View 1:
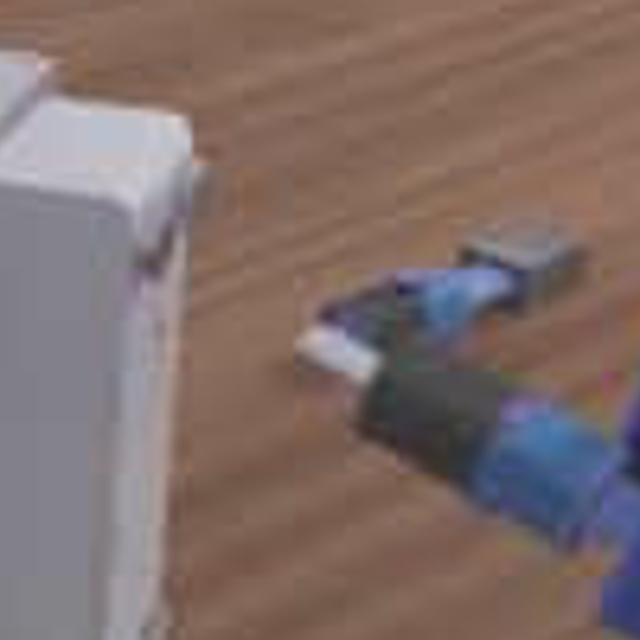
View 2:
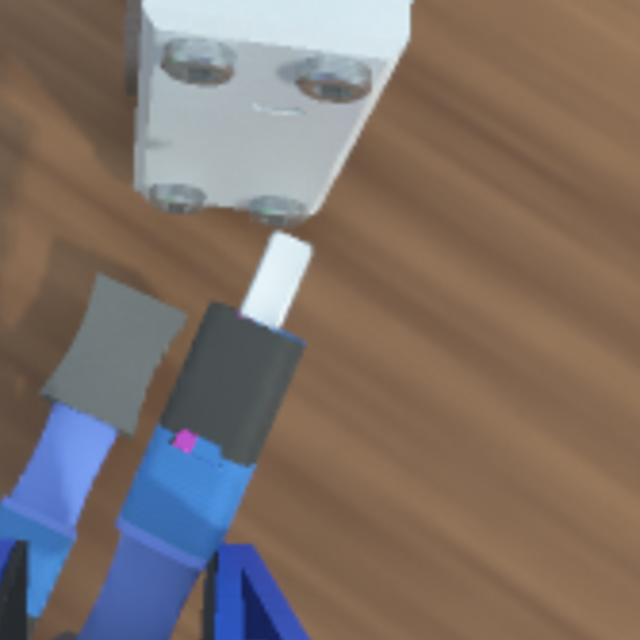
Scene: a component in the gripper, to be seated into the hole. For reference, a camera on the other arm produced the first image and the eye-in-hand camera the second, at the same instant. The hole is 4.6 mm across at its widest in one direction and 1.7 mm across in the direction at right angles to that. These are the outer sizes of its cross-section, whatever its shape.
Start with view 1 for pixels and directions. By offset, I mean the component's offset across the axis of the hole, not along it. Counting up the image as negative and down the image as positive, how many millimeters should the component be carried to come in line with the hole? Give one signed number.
+2.2 mm
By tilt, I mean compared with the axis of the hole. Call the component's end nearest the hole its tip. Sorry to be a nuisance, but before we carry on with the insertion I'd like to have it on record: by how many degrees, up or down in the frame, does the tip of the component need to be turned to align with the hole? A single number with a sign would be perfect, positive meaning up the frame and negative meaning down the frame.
-20°
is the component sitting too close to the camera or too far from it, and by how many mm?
too far from the camera, 1.8 mm
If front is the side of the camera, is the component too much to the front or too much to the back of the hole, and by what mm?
Too much to the back, 1.8 mm.
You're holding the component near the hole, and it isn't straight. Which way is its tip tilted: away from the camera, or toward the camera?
away
